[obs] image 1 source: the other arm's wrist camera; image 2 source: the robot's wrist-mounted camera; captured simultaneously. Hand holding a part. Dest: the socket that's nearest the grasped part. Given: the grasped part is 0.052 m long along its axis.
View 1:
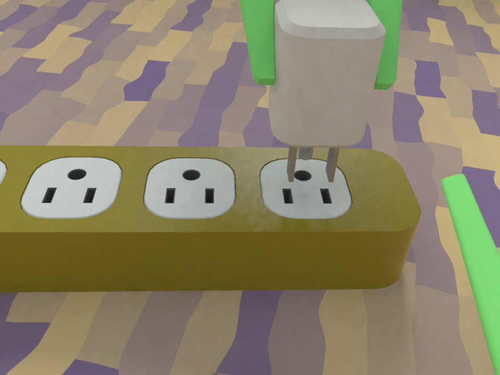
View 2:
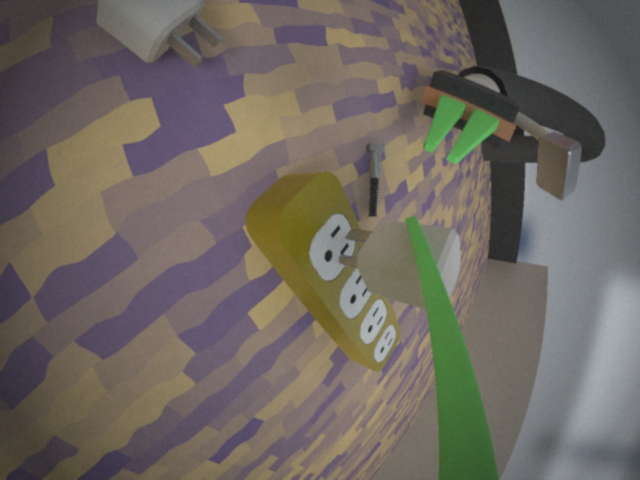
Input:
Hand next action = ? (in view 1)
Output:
It's lined up and straight, so guide it straight in.
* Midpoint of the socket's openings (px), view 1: [304, 186]
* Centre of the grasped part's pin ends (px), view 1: [307, 167]
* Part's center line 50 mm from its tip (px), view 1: [328, 17]
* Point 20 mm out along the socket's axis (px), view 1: [311, 136]
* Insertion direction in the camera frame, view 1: [-0.04, 0.78, 0.63]
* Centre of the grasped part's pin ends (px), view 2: [347, 250]
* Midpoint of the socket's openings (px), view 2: [334, 247]
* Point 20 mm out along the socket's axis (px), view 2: [367, 254]
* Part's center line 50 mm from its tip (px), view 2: [447, 271]
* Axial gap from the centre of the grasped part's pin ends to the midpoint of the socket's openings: 8 mm
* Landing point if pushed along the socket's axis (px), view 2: [334, 247]
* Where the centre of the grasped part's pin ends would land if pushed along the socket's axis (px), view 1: [304, 186]
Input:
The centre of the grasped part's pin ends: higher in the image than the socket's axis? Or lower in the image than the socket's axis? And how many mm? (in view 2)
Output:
0 mm
